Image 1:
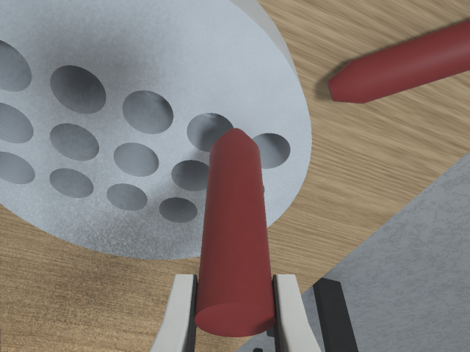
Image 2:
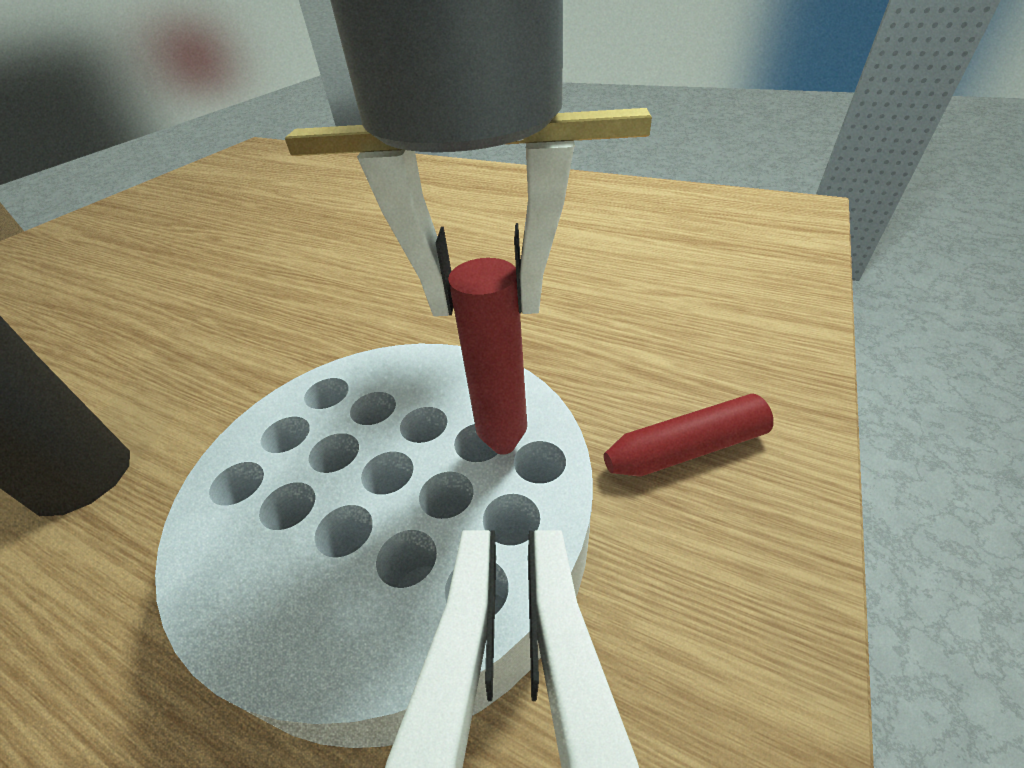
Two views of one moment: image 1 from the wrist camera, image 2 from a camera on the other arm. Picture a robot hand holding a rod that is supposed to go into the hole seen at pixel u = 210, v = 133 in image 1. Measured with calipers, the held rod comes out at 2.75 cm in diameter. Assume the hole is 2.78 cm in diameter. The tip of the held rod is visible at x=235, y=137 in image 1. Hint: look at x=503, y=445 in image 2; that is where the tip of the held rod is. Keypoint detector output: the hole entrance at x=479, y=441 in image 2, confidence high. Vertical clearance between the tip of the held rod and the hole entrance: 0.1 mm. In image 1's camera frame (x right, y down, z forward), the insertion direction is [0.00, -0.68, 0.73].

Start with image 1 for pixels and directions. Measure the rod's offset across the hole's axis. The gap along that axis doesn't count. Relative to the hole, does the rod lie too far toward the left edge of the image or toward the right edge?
It lies too far toward the right edge.
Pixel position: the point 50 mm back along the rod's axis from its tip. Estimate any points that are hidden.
x=235, y=199
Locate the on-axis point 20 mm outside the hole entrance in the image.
x=208, y=155
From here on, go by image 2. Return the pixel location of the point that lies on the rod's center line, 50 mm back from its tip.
x=495, y=379
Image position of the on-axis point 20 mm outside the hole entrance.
x=474, y=417
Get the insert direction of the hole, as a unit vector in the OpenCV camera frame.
[0.07, 0.72, 0.69]
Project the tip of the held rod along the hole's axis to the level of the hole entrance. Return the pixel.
x=503, y=445
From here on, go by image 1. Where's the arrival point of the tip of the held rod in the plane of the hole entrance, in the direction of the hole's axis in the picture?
x=235, y=137
